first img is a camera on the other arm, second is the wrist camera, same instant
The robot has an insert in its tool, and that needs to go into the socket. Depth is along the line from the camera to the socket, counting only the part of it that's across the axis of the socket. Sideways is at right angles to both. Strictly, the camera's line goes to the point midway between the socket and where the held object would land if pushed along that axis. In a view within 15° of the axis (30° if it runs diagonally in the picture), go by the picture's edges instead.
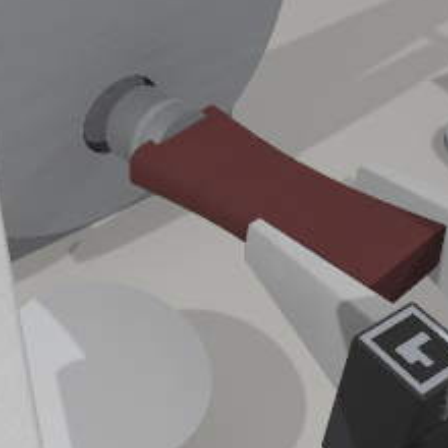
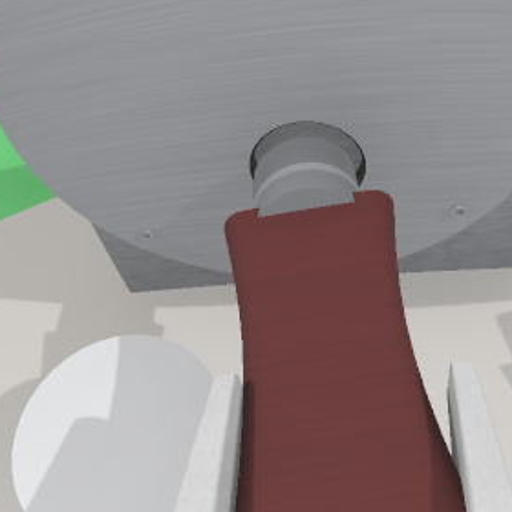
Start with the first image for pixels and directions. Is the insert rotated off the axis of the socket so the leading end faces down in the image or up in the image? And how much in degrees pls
down, 9°
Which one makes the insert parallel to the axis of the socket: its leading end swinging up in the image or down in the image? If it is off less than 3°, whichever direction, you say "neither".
up
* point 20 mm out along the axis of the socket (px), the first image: [160, 150]
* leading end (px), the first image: [133, 120]
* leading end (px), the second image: [304, 177]
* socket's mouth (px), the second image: [307, 167]
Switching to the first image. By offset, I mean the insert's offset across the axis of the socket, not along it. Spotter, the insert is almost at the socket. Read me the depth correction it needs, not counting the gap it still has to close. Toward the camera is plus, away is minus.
-2.2 mm
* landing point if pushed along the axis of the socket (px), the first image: [121, 109]
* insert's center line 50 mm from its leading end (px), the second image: [324, 337]
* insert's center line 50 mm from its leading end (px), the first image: [262, 194]
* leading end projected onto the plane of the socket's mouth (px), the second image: [305, 160]
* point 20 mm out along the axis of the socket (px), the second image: [303, 225]
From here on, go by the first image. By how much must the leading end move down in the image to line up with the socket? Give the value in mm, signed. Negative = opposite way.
+1.4
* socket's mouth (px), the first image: [121, 115]
